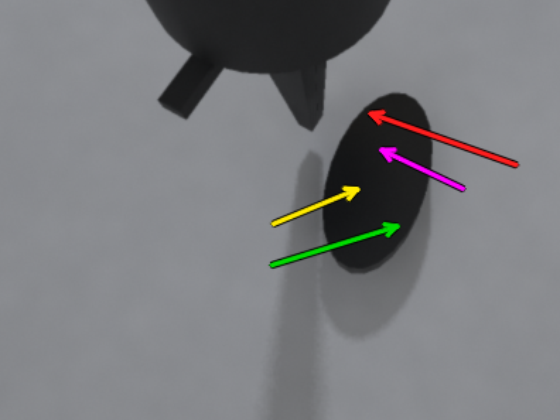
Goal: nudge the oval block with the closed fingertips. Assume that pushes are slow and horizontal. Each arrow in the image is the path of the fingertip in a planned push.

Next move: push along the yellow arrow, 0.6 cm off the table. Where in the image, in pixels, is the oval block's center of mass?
(378, 180)

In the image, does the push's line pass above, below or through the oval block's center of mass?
Through it

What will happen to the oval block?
It slides along with almost no turn.
